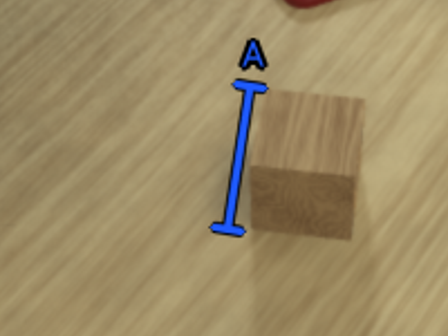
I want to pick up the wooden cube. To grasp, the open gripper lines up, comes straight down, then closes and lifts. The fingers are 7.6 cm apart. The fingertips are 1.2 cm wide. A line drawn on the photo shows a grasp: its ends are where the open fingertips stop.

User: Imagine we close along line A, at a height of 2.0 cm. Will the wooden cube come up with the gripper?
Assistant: No.
